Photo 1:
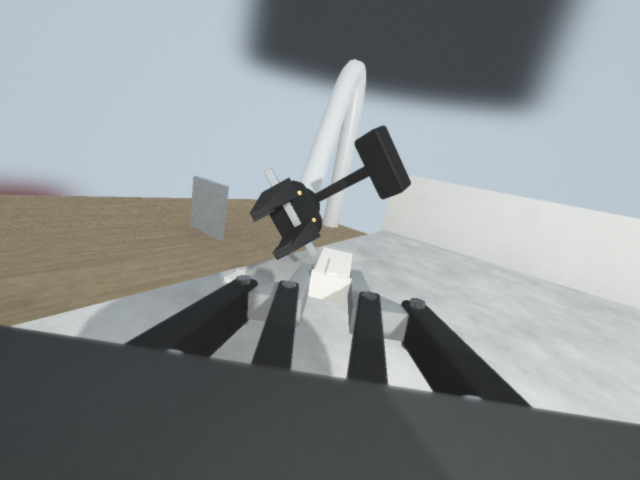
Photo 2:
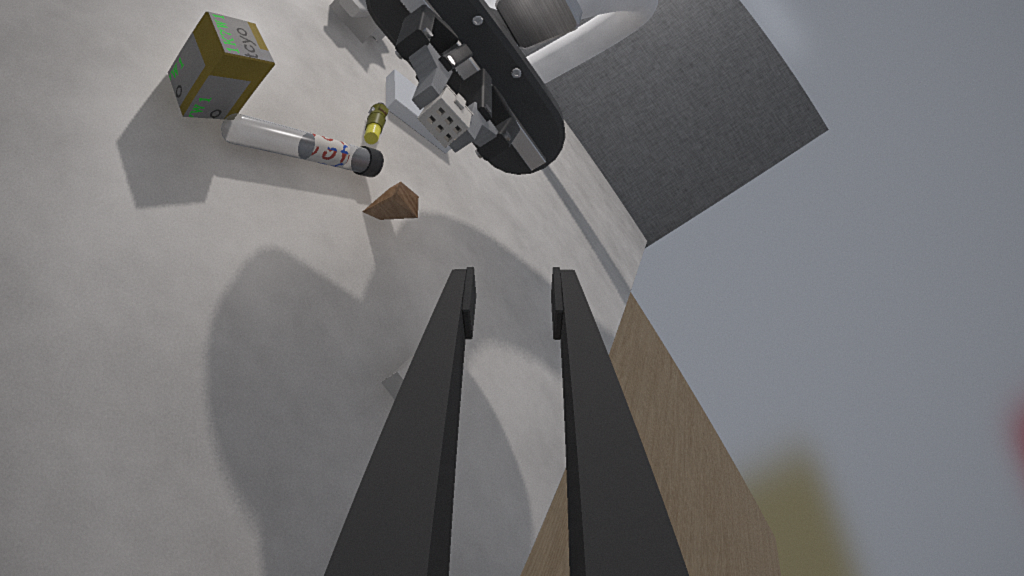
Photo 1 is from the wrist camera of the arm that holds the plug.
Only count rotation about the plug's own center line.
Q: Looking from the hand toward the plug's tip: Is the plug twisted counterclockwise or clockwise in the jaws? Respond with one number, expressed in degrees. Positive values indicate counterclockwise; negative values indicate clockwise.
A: -5
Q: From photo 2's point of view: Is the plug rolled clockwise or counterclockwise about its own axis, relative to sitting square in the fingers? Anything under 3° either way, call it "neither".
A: counterclockwise
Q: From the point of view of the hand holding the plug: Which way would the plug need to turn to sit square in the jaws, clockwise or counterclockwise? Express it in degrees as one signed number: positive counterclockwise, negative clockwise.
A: 5
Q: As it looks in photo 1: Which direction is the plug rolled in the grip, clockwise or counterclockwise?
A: clockwise
